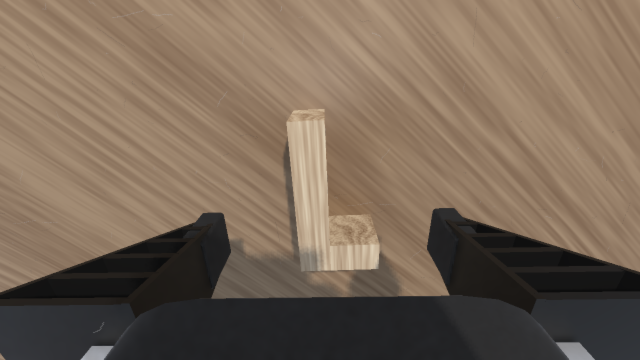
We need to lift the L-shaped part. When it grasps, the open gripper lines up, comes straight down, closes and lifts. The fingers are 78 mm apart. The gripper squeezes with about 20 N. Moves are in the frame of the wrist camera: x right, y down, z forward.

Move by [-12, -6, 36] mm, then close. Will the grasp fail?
No
